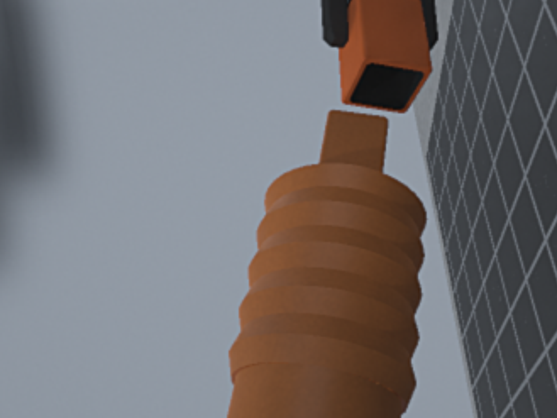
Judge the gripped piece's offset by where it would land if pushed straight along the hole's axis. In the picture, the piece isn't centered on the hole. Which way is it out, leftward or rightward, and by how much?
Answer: Leftward, 6.7 mm
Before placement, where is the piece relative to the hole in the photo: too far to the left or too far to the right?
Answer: It's too far to the left.
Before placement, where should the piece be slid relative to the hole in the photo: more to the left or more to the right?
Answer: It should be slid more to the right.
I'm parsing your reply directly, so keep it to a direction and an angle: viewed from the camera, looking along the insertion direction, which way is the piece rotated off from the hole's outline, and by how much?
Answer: counterclockwise 14°
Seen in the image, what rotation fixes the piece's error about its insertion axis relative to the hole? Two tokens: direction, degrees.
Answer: clockwise 14
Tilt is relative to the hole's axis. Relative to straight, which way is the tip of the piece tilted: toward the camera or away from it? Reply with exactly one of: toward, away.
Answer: away
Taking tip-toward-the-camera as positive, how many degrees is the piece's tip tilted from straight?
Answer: -2 degrees
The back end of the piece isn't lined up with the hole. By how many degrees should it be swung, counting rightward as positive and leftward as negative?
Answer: +10°
